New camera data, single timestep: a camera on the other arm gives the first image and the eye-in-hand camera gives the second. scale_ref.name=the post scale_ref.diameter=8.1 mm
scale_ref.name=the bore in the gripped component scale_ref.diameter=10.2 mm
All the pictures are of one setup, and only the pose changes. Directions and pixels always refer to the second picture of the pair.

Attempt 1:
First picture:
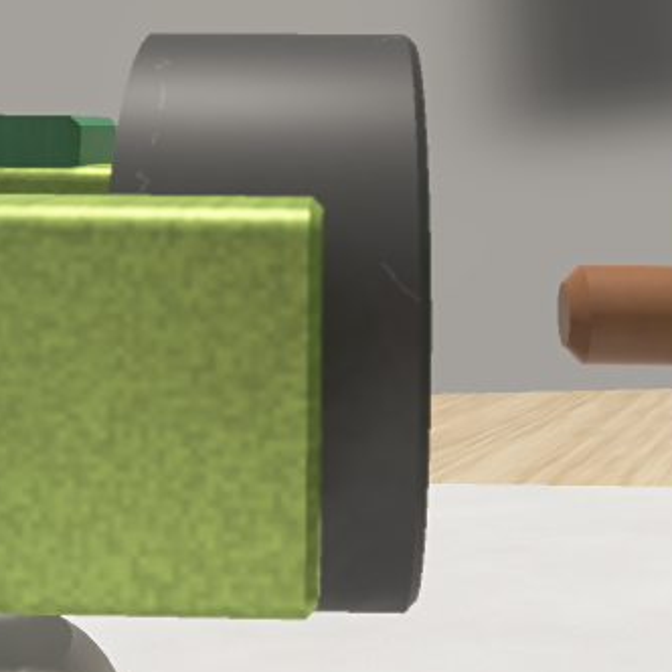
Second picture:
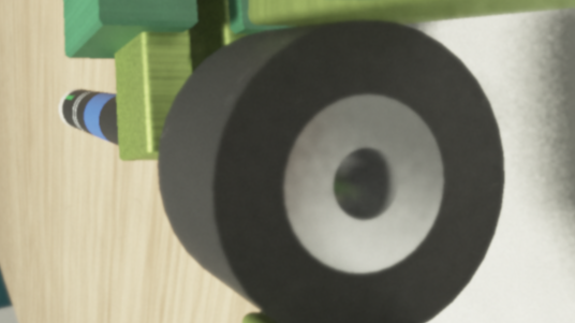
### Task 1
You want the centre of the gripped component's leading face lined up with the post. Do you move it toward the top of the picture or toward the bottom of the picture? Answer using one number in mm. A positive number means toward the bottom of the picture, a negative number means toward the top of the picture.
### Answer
0.0
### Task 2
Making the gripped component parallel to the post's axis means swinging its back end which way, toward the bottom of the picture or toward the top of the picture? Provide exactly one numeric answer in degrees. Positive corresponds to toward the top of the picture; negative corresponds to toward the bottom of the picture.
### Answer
0

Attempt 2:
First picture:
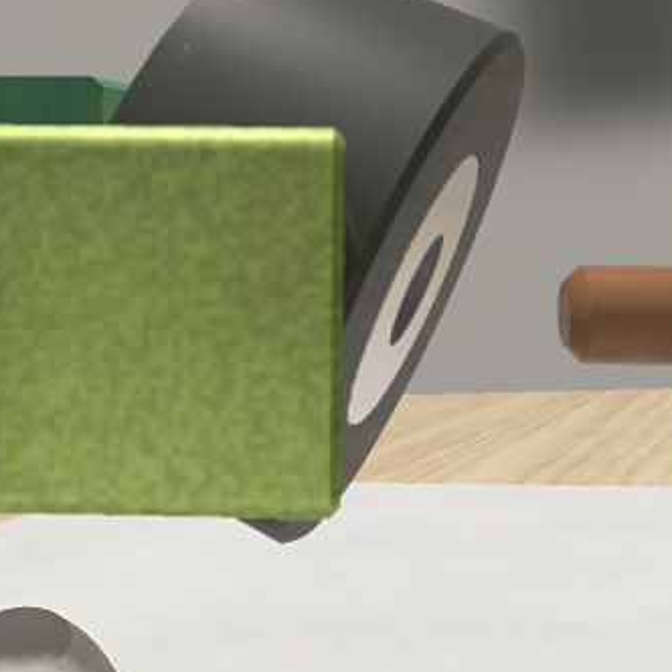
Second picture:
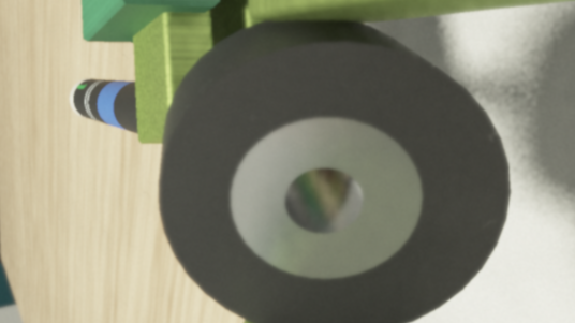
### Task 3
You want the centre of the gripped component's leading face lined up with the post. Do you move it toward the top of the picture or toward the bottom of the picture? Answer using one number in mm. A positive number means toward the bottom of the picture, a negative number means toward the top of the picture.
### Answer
-1.6
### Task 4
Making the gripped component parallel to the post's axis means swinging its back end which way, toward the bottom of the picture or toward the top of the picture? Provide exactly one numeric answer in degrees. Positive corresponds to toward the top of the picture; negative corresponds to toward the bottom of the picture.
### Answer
19

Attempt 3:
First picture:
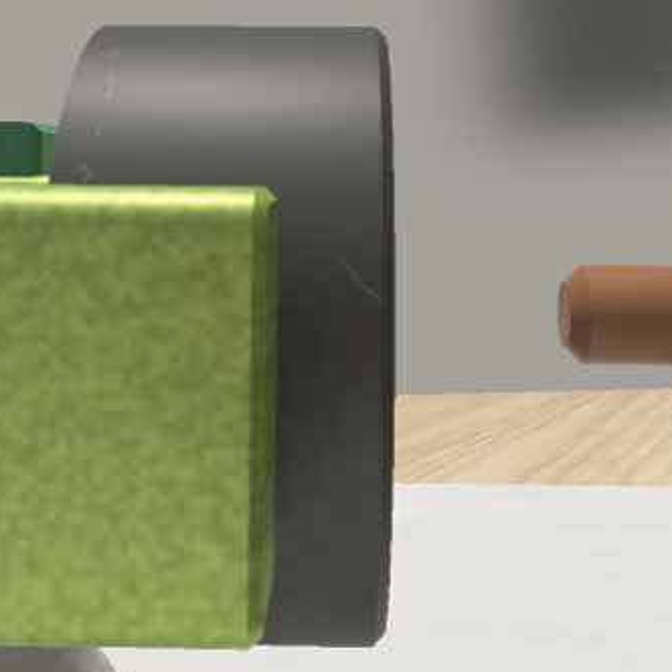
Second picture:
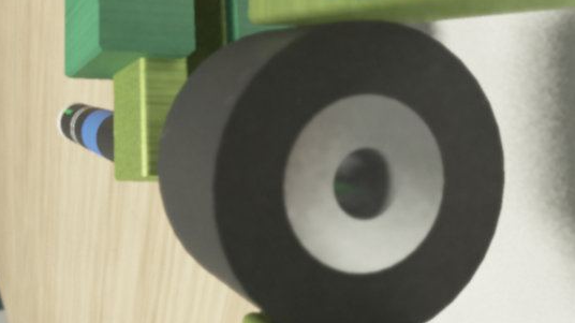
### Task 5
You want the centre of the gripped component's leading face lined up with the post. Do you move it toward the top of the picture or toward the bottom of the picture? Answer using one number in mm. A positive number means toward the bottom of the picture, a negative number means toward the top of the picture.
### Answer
5.7
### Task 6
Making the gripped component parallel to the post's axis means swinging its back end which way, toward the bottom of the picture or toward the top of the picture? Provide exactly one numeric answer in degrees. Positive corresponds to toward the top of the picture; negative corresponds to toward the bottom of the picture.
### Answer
0

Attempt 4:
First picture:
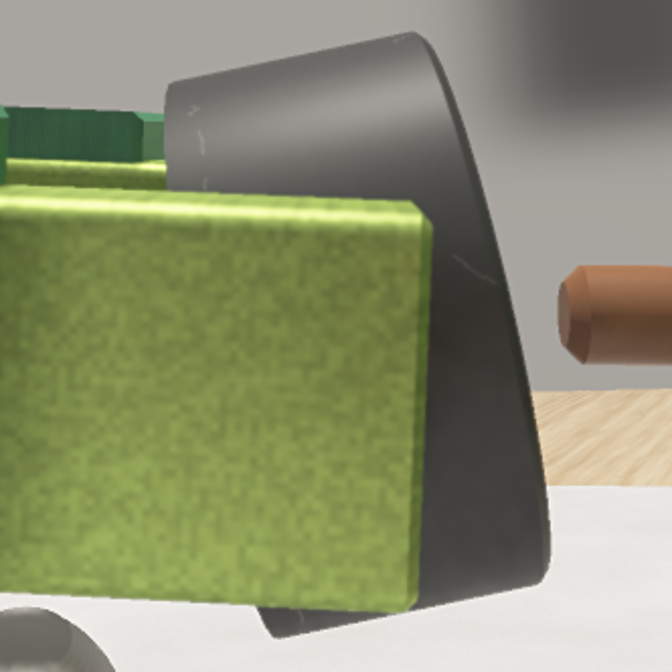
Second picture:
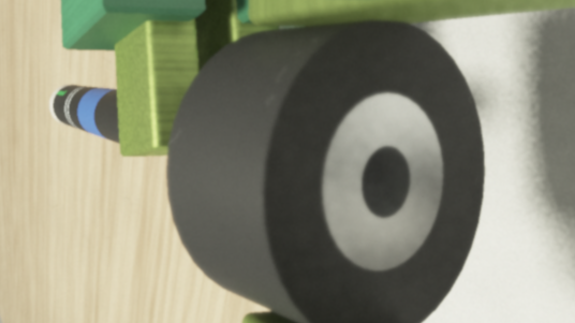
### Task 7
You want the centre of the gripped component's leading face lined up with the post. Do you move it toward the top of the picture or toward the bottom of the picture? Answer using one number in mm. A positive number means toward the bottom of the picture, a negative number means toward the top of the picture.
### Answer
-2.3
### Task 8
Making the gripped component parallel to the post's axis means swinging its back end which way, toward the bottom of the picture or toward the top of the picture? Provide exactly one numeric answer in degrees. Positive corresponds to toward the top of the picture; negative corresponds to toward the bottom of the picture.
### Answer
-4

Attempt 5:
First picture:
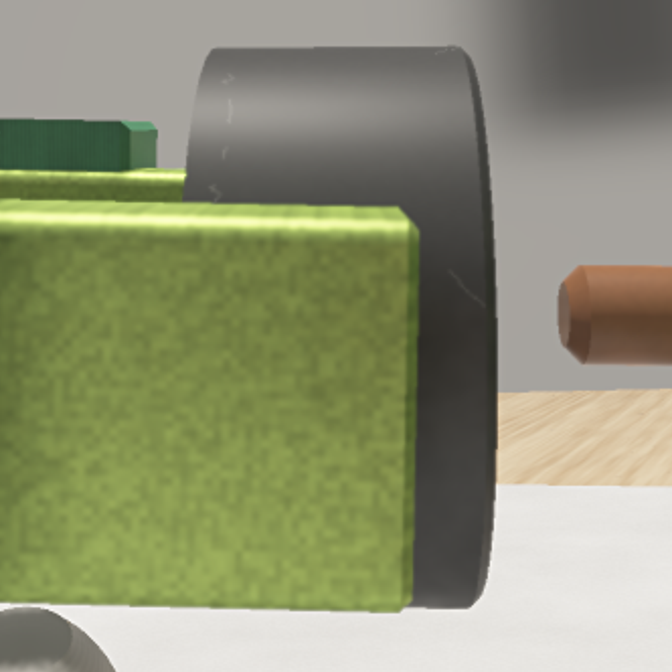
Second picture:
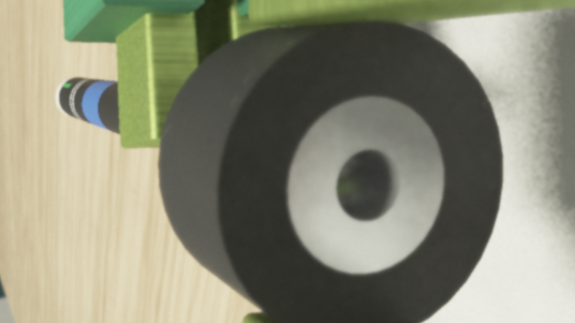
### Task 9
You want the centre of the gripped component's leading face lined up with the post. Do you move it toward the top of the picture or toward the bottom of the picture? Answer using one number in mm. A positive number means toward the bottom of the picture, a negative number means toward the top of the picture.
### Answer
-2.5
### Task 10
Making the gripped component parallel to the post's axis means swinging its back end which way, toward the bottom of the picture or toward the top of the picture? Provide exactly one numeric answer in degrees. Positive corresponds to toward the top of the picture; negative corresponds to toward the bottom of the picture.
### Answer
1
